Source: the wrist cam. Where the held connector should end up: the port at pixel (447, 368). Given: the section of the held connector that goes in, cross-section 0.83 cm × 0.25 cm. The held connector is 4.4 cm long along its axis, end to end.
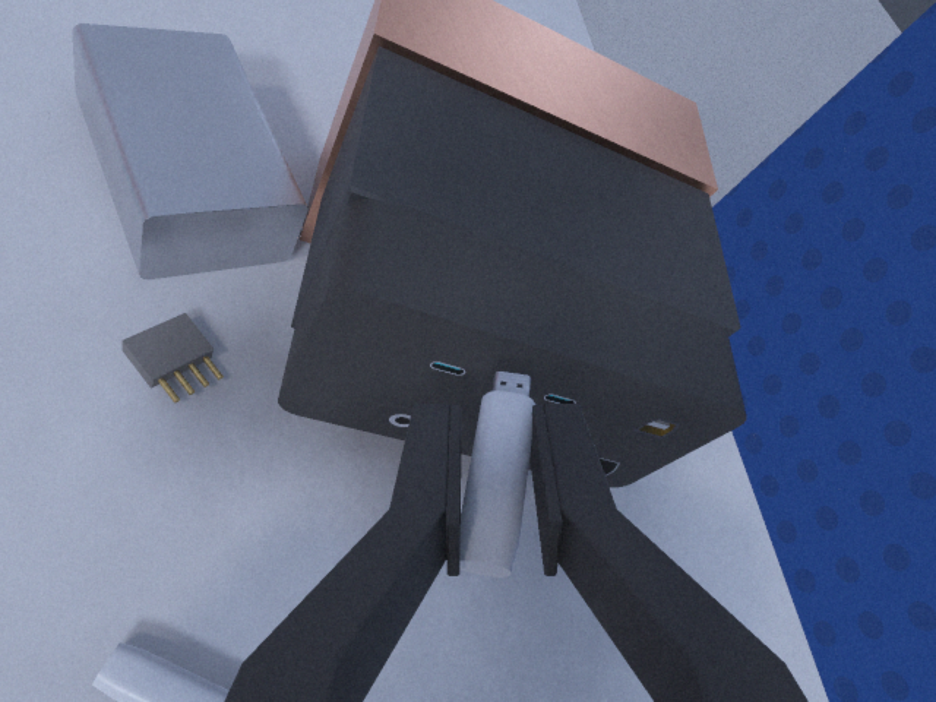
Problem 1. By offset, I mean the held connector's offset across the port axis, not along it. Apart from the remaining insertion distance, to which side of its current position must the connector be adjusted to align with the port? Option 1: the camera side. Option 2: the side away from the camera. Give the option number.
2

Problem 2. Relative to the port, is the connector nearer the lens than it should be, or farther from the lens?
Nearer

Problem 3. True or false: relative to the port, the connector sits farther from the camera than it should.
False

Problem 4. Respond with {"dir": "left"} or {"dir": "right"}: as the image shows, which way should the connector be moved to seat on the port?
{"dir": "left"}

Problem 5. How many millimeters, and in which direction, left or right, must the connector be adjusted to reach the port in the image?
16 mm, left

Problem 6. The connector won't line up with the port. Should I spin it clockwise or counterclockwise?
Spin it 25° clockwise.

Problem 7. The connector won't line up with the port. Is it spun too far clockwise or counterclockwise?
It's spun 25° too far counterclockwise.

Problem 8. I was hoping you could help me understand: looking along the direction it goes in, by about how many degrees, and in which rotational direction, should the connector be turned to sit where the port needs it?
25° clockwise

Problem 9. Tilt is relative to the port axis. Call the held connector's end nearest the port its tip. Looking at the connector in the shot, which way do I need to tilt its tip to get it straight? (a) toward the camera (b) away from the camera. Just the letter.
a

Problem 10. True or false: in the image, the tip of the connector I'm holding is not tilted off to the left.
True

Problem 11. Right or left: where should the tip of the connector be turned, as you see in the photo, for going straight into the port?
left
